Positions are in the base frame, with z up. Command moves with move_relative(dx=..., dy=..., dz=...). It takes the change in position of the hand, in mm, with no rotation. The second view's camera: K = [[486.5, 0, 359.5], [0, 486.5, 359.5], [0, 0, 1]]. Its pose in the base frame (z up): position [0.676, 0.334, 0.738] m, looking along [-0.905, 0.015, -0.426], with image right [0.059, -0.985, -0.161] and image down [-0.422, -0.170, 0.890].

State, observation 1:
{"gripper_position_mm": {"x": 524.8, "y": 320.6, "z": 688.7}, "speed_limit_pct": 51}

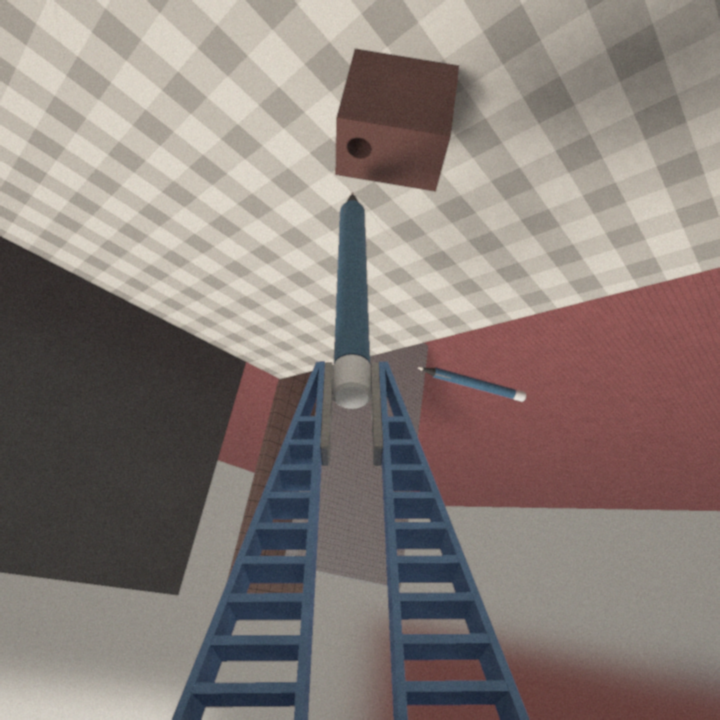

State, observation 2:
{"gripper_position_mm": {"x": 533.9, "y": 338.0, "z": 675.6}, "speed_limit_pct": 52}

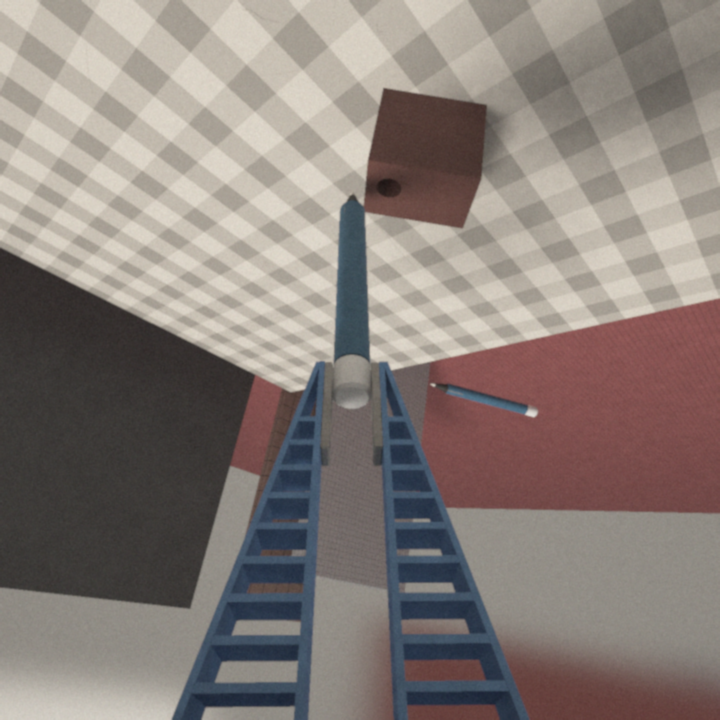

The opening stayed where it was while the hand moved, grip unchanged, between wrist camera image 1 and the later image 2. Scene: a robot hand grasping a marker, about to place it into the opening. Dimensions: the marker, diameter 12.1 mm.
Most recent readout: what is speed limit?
52%

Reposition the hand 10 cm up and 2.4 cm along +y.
move_relative(dx=0.0, dy=24.0, dz=100.0)
